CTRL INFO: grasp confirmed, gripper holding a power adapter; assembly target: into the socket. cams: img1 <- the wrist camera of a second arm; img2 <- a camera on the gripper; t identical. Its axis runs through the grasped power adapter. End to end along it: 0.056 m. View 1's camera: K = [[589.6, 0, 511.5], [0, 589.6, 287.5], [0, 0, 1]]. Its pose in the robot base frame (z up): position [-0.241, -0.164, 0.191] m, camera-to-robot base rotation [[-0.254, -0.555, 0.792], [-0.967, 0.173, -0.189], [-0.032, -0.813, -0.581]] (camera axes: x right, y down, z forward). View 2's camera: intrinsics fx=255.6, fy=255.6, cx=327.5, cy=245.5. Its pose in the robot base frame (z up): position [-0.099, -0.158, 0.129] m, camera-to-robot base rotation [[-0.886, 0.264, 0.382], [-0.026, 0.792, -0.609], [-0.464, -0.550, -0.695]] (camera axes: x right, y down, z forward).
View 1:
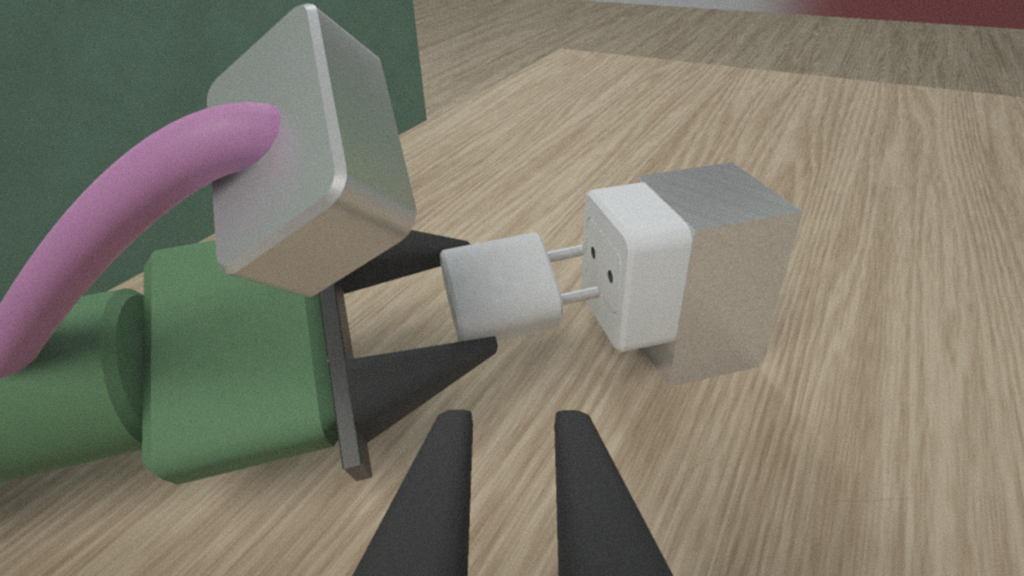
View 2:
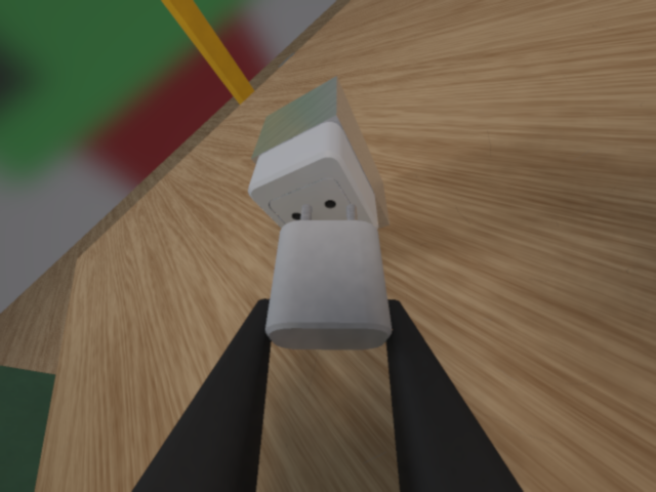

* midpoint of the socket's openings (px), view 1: x=601, y=264
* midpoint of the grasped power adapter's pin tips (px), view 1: x=590, y=270
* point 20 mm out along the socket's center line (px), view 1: x=555, y=272
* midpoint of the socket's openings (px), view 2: x=313, y=210
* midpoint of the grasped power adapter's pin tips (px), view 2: x=329, y=206
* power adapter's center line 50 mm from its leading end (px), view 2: x=328, y=320
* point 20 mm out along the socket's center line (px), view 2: x=310, y=242
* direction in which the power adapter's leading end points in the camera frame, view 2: [0.01, -0.81, 0.59]
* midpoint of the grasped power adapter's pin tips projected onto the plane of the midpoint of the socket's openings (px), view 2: x=329, y=191
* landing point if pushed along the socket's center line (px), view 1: x=614, y=266
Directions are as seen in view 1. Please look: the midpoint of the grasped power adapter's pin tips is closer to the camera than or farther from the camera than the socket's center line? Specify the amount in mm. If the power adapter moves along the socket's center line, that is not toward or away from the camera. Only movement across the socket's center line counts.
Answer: closer, 14.6 mm
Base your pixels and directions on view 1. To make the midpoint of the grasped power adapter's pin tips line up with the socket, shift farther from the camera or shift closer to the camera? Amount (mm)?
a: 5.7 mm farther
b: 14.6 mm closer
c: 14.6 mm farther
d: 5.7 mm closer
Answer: c
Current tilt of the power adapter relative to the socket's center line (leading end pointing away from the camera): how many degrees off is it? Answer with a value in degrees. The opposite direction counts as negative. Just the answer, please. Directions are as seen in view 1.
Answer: -1
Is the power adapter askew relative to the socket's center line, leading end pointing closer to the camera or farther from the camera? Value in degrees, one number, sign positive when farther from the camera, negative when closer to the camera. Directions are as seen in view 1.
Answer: -1
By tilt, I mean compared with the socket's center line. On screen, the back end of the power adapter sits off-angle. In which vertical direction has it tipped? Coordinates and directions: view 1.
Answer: Down
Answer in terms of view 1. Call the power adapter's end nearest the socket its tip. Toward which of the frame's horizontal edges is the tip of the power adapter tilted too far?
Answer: Toward the top edge
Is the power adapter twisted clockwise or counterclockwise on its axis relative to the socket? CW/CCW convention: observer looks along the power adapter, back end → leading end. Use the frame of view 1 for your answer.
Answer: clockwise
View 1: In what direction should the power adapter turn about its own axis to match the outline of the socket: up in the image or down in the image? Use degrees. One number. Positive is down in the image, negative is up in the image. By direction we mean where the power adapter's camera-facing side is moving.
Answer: -28
